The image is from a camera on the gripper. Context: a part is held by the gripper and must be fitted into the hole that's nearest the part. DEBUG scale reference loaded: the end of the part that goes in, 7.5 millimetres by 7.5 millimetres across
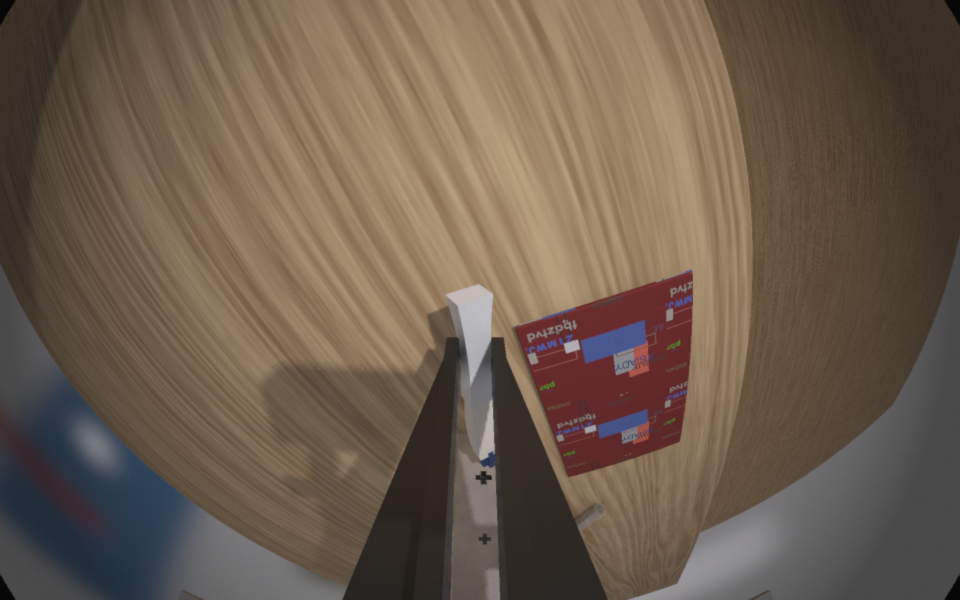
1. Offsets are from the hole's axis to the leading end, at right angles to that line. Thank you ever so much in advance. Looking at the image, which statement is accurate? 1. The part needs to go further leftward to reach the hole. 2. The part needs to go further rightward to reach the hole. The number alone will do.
1

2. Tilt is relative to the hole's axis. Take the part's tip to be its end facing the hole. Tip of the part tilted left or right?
Right

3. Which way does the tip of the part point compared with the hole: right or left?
Right

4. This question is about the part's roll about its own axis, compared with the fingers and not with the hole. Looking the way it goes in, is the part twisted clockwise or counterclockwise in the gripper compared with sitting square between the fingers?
It's twisted counterclockwise in the gripper.

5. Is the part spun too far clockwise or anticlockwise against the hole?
anticlockwise

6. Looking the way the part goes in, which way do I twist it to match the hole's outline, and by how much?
Clockwise, 28°

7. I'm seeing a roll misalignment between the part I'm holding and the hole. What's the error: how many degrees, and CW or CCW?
28° CCW

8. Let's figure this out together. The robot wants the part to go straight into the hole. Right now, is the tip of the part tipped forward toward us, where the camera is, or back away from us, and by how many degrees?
Forward toward us, 4 degrees.

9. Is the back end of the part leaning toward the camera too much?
No
